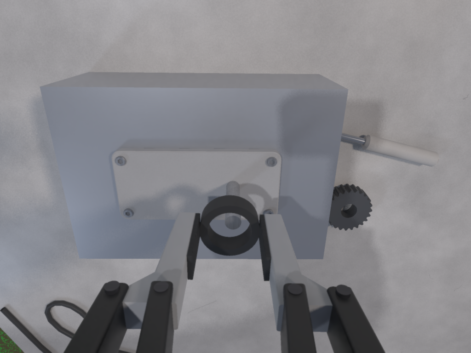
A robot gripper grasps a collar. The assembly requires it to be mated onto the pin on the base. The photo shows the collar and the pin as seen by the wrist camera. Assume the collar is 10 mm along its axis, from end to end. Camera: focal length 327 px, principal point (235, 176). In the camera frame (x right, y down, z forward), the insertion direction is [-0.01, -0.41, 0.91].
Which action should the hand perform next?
It's lined up and straight, so guide it straight on.
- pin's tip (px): (233, 222)
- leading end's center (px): (229, 219)
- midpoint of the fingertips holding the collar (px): (229, 223)
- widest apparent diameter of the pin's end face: 16 px
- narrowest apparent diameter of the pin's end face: 14 px
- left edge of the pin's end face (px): (224, 222)
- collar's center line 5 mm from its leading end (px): (229, 225)
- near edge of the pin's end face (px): (233, 215)
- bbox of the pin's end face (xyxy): [224, 215, 241, 229]
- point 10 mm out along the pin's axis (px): (233, 234)
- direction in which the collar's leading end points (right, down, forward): [-0.02, -0.43, 0.90]
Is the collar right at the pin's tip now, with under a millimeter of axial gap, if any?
yes
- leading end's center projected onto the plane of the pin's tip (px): (229, 219)
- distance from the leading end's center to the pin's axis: 2.5 mm
